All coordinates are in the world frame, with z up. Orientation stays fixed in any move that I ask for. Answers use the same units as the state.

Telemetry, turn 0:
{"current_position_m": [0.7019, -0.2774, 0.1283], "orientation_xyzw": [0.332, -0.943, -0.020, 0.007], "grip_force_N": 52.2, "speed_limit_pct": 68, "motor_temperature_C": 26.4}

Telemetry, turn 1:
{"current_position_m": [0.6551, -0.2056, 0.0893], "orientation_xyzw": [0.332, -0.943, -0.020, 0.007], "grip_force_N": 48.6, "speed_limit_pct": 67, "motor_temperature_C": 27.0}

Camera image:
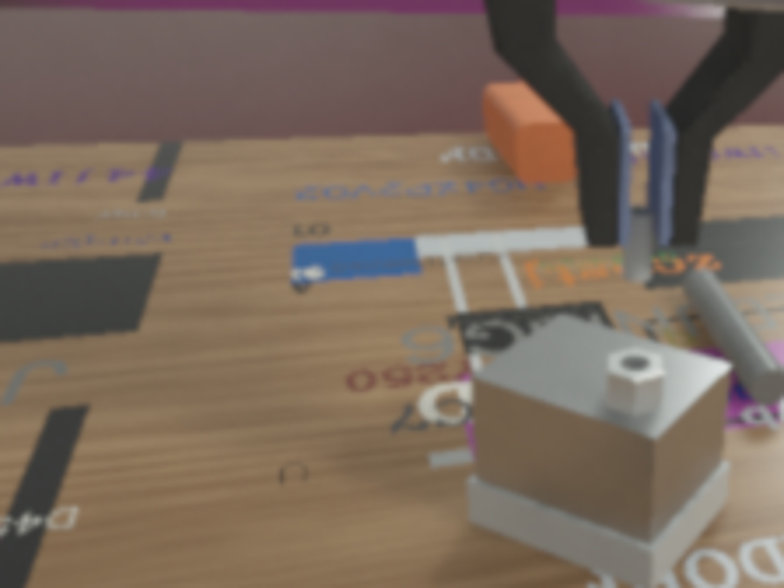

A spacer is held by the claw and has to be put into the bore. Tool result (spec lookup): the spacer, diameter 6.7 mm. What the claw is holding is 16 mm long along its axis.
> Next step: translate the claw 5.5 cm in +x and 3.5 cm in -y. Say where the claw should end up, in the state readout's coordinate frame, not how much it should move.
[0.7101, -0.2406, 0.0893]

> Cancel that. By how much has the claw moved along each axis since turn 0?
[-0.0468, 0.0718, -0.0390]
